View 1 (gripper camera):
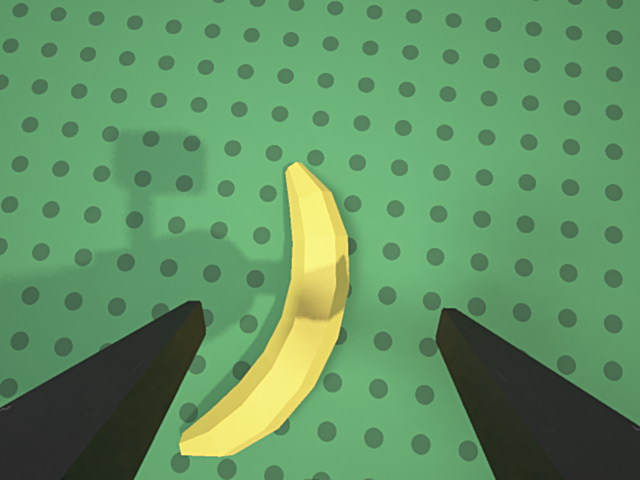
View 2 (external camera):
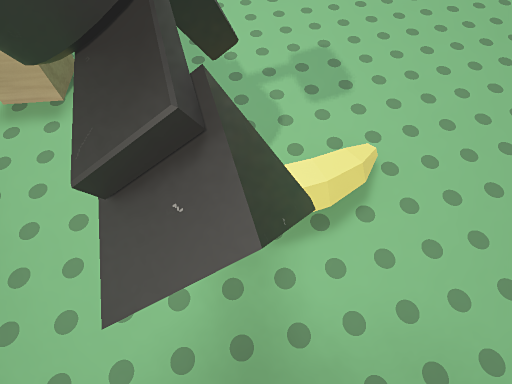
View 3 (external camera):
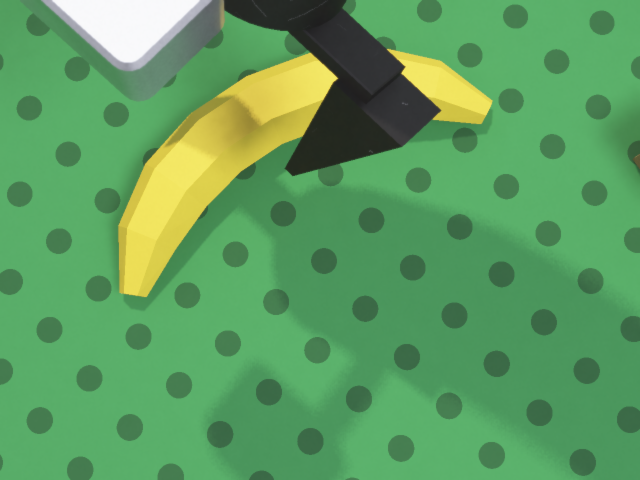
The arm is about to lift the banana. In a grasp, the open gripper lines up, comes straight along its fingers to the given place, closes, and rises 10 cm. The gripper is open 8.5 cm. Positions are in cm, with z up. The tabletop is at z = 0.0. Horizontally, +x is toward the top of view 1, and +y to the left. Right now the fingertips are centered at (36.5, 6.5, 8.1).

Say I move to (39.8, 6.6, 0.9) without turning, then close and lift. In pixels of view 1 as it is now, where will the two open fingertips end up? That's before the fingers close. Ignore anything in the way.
(251, 245) and (387, 248)

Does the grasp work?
Yes.

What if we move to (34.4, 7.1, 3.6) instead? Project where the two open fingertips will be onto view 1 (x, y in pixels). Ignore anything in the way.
(227, 345) and (393, 350)

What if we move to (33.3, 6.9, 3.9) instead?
(228, 368) and (399, 373)

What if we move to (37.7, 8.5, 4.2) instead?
(197, 280) and (366, 284)

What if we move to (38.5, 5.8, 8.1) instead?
(225, 260) and (454, 266)

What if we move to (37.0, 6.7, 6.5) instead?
(215, 297) and (418, 302)

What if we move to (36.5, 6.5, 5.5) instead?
(227, 308) and (415, 313)

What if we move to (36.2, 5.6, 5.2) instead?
(248, 314) and (432, 319)

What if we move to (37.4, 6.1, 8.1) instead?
(217, 290) and (449, 297)
